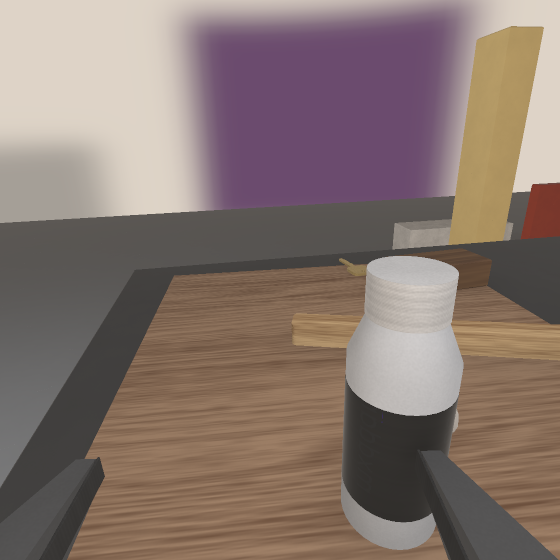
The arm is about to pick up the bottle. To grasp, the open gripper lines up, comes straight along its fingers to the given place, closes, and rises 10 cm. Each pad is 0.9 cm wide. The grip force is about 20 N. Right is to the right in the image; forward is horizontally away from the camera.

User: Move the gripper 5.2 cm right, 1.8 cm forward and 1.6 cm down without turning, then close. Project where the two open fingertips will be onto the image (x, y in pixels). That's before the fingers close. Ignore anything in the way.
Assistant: (264, 456) and (530, 449)

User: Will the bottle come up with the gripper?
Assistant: Yes.
